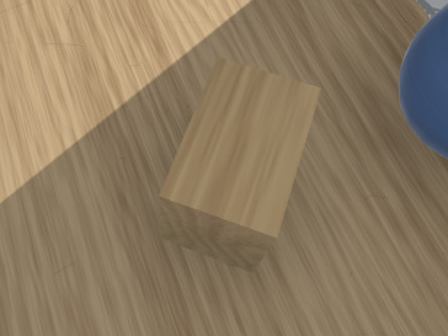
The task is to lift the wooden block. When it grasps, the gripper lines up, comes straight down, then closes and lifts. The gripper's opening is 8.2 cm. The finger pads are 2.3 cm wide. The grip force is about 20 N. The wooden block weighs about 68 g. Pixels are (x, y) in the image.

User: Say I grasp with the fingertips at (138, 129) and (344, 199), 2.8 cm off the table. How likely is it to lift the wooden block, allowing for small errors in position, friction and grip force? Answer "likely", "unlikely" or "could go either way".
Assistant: likely
